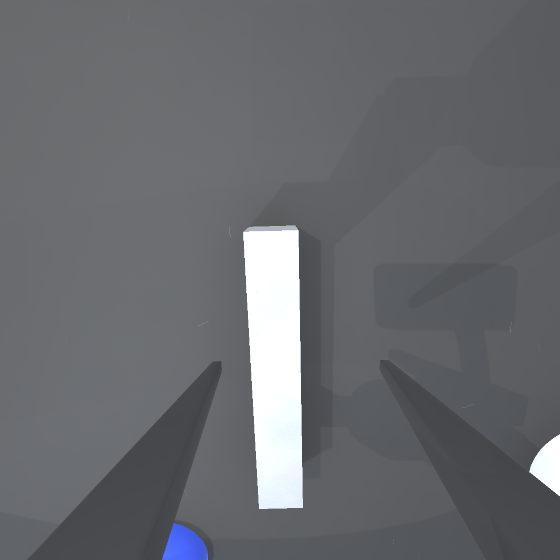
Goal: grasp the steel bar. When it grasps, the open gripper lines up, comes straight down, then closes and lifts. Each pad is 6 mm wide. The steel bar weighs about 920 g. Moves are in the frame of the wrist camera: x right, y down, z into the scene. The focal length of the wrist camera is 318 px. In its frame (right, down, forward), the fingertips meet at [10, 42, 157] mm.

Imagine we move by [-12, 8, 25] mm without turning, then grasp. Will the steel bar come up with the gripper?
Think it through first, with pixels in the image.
Open fingertips: [208, 367] and [344, 366]
Their height above the table: 10 mm
Way in: clear.
The fingers overlap it by 20 mm from their tips.
Width at the pads: 24 mm
Once gripped, the pads press on it head-on.
Weight: about 920 g
Center of mass: [276, 370], 1 mm horizontally from the middle of where it's gripped
The pads can hold that.
Answer: Yes

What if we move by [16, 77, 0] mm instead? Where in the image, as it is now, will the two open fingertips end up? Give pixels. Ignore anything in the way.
[253, 521] and [411, 520]
